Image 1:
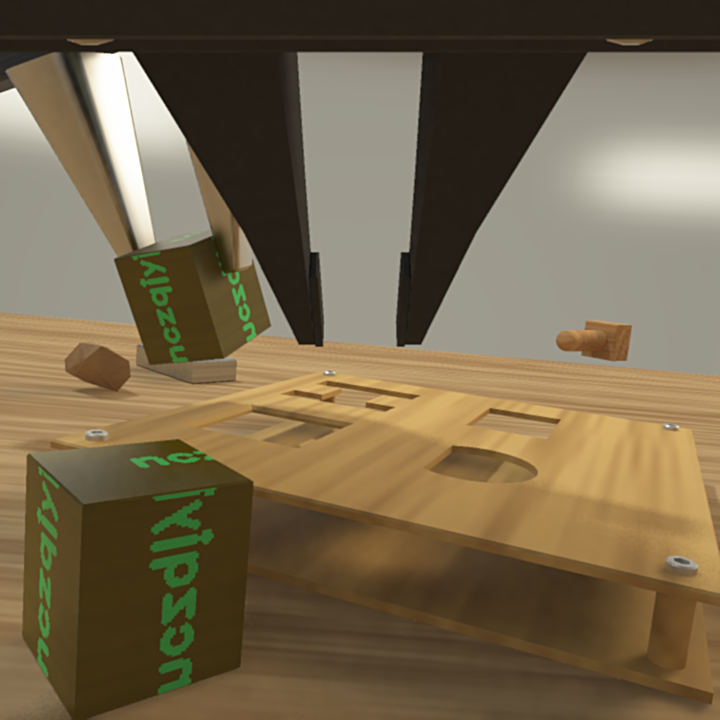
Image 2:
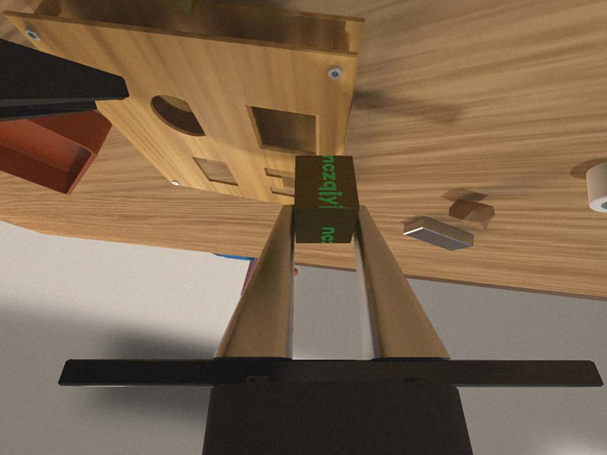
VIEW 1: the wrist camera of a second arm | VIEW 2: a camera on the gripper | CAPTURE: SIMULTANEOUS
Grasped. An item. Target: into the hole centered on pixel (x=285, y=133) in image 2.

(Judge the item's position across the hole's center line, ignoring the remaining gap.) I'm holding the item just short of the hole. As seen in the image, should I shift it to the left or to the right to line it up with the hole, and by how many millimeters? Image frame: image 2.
To the left, 17.8 mm
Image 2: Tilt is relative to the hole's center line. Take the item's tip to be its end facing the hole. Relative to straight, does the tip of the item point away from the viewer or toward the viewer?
away
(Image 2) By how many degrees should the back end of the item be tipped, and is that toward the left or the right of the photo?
9°, toward the left.
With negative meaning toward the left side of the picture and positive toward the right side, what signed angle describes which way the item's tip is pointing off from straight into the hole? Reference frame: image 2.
-9°
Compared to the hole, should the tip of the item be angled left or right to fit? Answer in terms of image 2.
Right.
